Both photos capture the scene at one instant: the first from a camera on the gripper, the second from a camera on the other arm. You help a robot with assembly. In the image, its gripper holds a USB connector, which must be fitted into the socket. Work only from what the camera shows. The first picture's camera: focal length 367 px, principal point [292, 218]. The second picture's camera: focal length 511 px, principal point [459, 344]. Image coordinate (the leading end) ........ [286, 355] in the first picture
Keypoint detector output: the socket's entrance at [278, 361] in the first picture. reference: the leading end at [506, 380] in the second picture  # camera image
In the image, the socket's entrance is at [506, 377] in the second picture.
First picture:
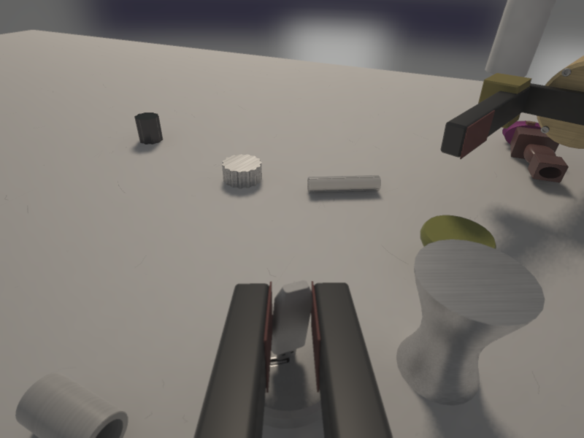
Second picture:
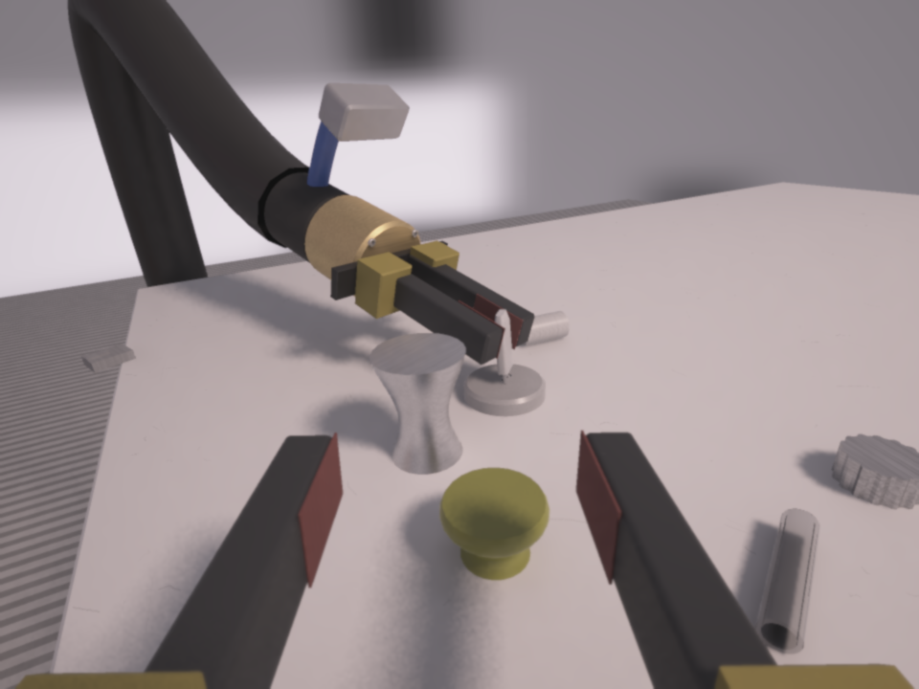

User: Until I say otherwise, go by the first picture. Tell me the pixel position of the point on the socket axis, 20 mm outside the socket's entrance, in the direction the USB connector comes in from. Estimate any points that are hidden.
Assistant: [279, 328]
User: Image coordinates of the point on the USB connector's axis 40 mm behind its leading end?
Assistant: [295, 288]
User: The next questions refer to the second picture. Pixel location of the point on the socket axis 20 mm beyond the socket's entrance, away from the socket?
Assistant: [505, 345]
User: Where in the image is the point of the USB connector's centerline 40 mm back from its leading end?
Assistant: [501, 314]
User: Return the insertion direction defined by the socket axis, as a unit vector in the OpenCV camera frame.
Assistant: [0.05, 0.91, 0.42]
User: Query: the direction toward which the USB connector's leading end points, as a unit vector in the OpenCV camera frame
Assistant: [0.11, 0.89, 0.44]
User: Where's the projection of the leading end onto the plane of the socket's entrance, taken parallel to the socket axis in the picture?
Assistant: [506, 380]
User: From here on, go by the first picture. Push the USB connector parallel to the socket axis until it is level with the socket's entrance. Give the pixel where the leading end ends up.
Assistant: [286, 356]
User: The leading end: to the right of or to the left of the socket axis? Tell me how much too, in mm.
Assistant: right, 3 mm
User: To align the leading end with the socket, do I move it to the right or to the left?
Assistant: left
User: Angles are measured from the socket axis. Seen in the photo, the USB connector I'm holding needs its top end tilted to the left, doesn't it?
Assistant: Yes
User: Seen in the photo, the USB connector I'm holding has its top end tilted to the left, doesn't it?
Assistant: No
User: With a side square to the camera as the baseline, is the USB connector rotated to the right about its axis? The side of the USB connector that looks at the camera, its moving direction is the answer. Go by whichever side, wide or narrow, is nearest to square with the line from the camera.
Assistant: yes
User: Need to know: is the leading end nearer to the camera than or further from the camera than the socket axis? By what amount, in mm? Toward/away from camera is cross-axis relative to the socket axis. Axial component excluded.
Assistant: further, 2 mm
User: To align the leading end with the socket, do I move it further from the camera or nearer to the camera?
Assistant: nearer
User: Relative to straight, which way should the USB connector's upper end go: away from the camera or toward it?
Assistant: Its upper end should go away from the camera.
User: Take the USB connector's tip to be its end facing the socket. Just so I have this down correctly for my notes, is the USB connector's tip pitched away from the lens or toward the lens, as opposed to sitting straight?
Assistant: Away
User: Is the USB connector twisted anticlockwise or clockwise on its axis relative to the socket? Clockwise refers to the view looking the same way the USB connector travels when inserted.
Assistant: anticlockwise
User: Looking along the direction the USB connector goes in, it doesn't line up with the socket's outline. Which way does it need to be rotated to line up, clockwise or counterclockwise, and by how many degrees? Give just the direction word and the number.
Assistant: clockwise 11
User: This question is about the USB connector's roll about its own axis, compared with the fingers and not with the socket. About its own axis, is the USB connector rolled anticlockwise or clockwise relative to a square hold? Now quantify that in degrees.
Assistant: anticlockwise, 22°
